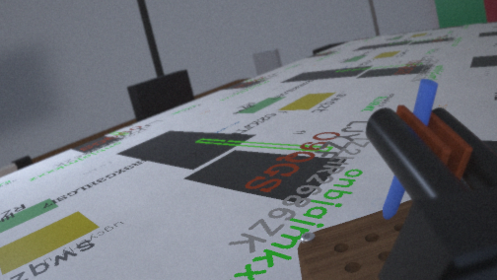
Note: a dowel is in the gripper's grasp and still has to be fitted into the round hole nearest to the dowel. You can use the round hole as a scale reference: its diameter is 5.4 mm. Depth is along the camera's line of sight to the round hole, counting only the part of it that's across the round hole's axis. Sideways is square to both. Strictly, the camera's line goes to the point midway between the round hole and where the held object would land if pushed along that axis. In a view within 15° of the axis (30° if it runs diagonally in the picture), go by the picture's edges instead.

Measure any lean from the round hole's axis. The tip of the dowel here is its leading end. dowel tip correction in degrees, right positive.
19

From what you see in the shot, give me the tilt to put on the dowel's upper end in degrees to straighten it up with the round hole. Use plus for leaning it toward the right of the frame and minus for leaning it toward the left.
-19°

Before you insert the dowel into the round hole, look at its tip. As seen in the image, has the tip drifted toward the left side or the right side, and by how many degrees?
The left side, 19 degrees

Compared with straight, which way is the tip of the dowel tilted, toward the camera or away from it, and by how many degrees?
Away from the camera, 8°

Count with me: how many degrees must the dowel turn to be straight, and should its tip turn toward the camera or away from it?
8 degrees, toward the camera.
